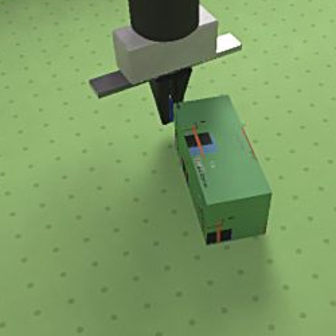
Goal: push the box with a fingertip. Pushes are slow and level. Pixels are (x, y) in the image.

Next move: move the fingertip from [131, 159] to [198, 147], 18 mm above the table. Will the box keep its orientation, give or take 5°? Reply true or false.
false
